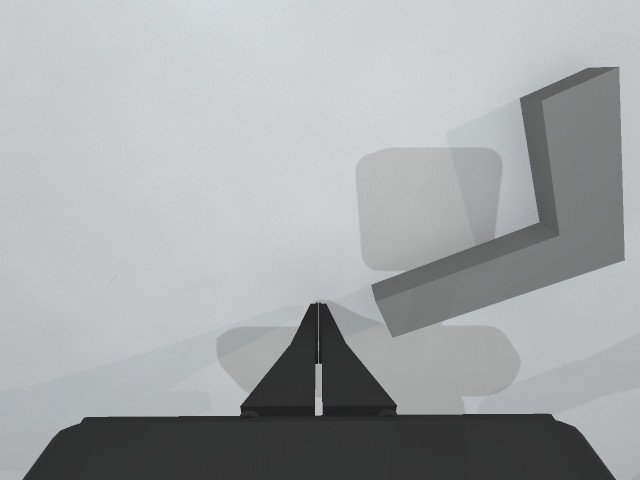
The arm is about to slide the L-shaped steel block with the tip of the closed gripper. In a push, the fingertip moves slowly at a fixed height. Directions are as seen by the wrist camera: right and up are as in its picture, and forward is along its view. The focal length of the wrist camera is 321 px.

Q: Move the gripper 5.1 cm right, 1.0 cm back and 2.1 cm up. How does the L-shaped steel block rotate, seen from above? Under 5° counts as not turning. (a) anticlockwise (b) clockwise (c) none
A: c
